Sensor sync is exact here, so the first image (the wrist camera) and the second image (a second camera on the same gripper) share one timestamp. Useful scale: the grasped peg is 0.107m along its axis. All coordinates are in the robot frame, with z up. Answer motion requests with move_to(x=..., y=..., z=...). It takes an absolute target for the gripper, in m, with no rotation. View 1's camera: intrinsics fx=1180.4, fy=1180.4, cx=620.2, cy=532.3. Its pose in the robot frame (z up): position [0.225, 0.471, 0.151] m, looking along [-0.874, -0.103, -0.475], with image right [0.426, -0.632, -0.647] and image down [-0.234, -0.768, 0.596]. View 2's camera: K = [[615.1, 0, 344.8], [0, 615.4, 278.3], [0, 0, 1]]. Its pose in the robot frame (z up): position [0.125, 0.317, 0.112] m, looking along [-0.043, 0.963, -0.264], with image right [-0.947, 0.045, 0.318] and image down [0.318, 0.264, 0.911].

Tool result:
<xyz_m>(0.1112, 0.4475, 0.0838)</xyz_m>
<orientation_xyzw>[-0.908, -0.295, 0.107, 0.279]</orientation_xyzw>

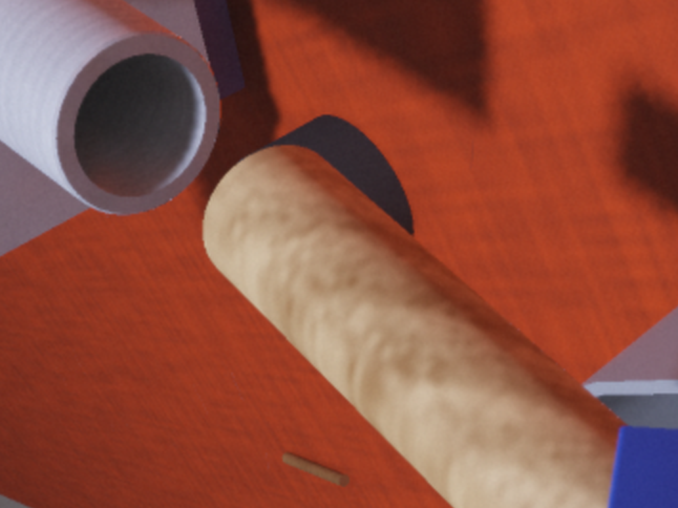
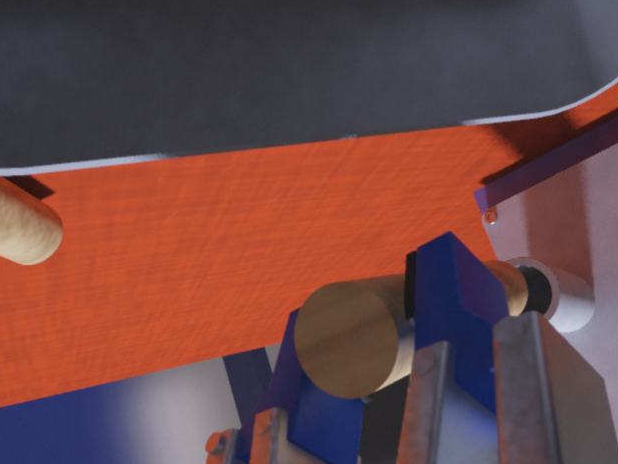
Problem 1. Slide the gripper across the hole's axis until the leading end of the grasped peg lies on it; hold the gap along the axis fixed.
move_to(x=0.1102, y=0.4470, z=0.0835)
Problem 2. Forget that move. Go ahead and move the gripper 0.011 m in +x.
move_to(x=0.1222, y=0.4475, z=0.0838)
